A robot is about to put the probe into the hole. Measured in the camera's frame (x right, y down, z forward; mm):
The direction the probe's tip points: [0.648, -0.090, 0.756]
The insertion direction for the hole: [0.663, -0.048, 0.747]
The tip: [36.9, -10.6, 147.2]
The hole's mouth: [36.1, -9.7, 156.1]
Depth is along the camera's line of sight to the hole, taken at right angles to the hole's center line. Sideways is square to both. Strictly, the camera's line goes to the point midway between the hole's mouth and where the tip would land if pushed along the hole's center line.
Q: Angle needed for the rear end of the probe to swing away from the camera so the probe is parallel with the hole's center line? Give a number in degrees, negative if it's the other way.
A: 1

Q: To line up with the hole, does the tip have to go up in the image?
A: no

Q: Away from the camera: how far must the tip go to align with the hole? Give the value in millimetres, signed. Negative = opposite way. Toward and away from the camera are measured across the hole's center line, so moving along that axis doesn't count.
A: 6.4

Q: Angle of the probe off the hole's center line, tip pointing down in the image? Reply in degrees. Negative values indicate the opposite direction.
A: -2
